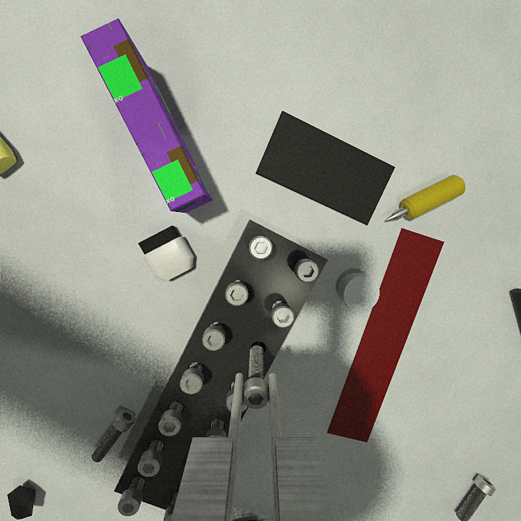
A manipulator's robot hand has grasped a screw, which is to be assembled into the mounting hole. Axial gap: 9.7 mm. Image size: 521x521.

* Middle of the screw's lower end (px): [256, 350]
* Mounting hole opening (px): [258, 348]
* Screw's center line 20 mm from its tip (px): [256, 373]
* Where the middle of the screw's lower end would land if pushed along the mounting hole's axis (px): [255, 343]
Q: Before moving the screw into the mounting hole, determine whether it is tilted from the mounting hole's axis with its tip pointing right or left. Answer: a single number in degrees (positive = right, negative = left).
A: +4.7
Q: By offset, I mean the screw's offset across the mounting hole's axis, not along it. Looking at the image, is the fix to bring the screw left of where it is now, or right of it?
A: The fix is to bring it right.
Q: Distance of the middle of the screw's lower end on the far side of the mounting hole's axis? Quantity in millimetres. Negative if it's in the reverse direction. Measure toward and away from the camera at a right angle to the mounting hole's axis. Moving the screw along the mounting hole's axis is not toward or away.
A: -3.5
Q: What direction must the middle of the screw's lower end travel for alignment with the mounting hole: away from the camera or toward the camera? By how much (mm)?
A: Away, 3.5 mm
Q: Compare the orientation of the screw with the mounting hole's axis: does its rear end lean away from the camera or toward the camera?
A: Away
